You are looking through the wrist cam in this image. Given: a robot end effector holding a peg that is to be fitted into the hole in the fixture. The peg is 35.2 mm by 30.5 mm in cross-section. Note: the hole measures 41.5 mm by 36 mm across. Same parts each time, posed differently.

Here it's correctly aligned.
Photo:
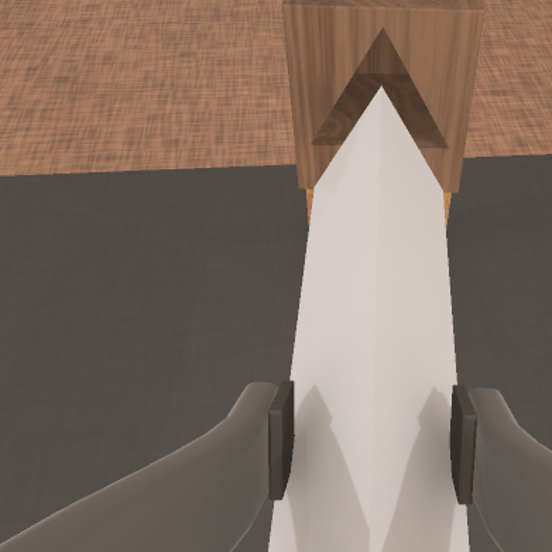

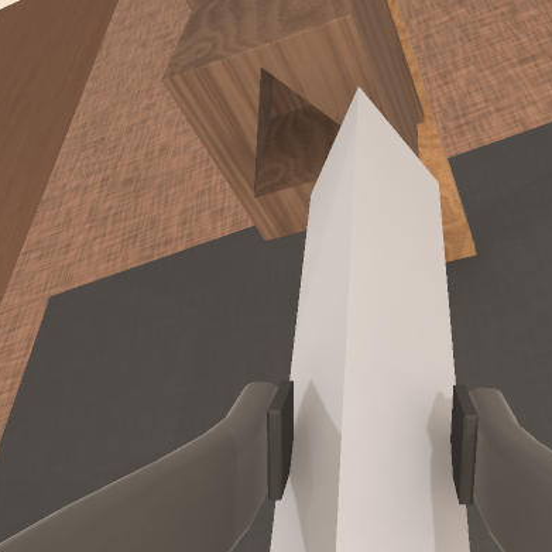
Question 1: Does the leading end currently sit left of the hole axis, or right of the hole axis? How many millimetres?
Right, 18 mm
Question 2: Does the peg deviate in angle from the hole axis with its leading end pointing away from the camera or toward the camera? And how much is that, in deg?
0 degrees
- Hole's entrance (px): (301, 145)
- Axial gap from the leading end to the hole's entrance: 6 mm

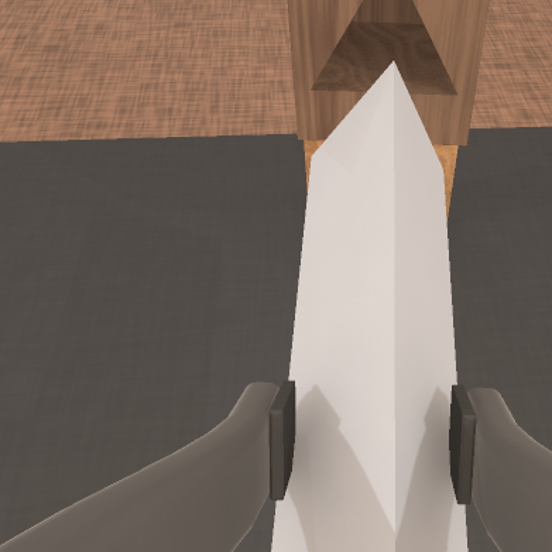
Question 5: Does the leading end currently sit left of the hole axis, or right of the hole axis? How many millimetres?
0 mm
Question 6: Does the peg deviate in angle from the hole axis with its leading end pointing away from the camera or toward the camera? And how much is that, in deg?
Toward, 6 degrees
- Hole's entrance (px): (386, 51)
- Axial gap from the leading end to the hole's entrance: 23 mm

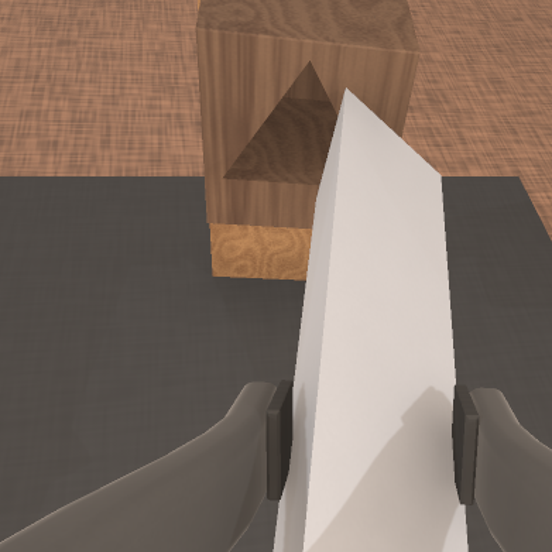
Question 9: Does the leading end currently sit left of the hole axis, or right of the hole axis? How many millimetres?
Right, 17 mm
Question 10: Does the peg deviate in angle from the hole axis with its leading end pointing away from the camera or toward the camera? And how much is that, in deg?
Away, 1 degree
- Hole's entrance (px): (302, 147)
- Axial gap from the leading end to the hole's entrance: 1 mm

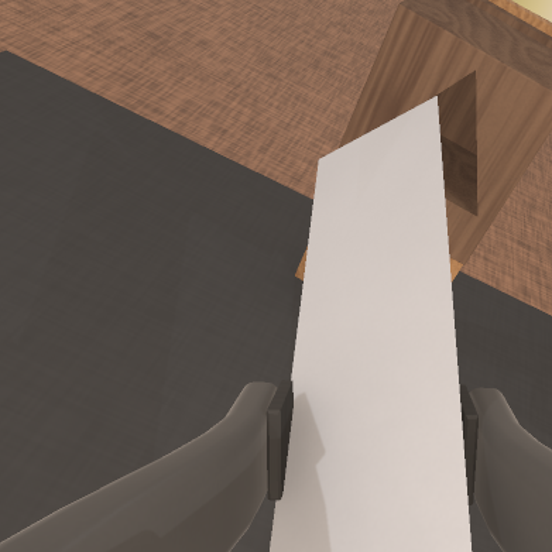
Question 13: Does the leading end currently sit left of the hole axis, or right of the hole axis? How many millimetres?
Left, 7 mm
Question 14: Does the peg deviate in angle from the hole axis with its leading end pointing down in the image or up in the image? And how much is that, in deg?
Up, 15 degrees
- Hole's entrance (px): (434, 147)
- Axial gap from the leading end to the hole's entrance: 17 mm

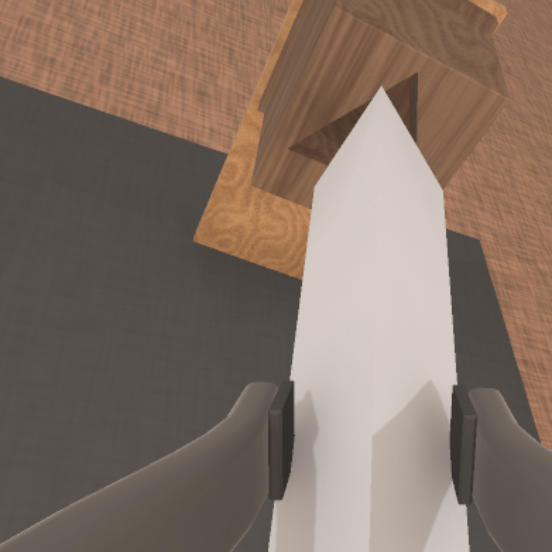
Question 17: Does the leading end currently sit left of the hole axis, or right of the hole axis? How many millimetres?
Right, 2 mm
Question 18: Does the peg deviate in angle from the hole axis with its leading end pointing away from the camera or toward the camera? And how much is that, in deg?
Toward, 2 degrees
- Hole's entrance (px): (373, 145)
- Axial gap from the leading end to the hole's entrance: 9 mm
